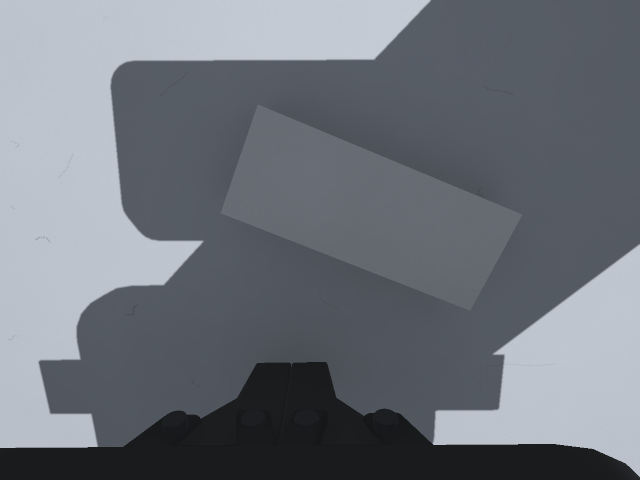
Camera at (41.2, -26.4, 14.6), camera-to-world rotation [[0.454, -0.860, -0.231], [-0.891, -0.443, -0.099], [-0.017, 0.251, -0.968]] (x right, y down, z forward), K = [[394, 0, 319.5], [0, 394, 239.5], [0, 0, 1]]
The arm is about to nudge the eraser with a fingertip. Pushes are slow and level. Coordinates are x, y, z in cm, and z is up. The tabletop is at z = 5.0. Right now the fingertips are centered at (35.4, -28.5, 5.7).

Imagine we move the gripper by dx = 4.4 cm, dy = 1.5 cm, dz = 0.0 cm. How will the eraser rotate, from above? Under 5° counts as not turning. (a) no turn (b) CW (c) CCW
b
